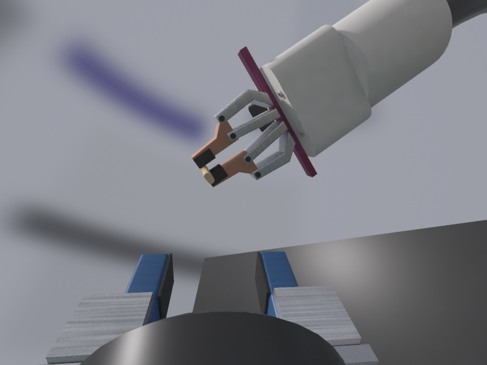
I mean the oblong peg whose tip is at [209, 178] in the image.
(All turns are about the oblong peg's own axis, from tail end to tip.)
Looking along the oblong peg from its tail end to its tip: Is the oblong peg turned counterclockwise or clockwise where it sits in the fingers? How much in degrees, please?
clockwise, 4.8°
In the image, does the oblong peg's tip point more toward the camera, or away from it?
toward
